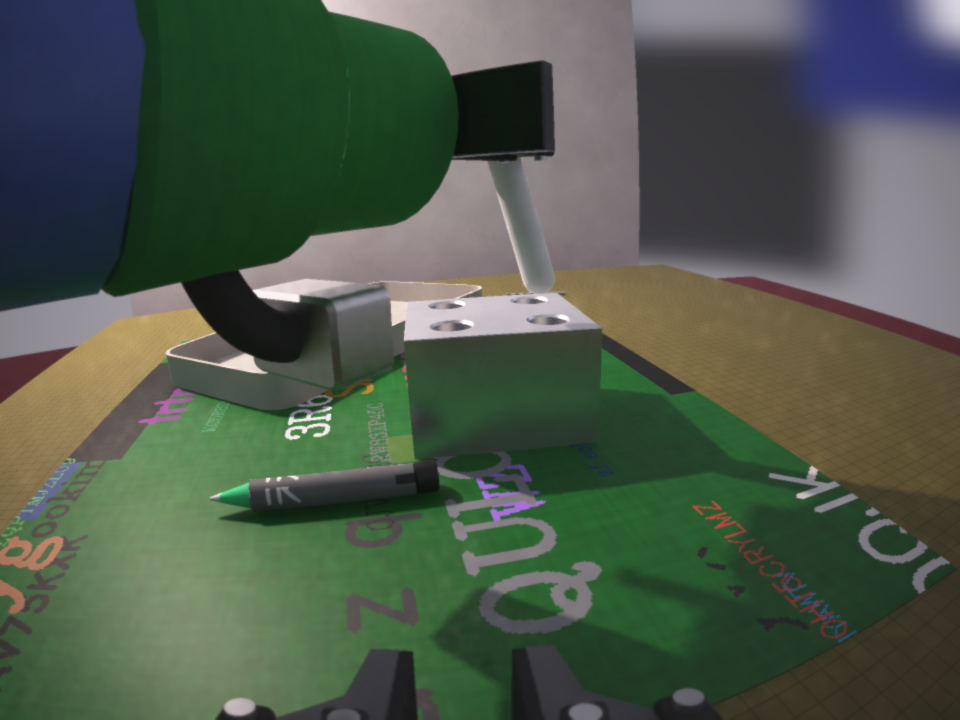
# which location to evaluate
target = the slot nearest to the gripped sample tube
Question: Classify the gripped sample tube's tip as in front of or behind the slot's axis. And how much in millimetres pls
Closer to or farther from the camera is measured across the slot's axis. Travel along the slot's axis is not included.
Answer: In front, 4.5 mm

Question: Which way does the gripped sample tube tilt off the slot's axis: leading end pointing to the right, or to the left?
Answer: Right

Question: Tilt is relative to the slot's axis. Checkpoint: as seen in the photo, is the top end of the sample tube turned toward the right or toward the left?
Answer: left

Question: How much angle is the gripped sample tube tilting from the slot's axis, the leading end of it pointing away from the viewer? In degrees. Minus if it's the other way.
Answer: -1

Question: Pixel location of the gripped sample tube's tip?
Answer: [542, 293]

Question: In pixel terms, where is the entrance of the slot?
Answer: [548, 319]

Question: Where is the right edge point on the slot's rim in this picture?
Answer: [567, 319]

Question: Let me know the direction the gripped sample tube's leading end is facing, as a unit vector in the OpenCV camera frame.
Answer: [0.29, 0.92, 0.25]

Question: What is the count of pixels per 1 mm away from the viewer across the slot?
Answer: 0.6

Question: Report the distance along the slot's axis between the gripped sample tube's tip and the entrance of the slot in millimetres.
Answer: 12.3 mm

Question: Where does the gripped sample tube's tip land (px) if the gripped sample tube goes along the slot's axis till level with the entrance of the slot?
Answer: [543, 322]

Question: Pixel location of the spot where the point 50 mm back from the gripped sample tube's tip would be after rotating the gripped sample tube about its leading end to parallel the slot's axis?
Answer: [540, 172]
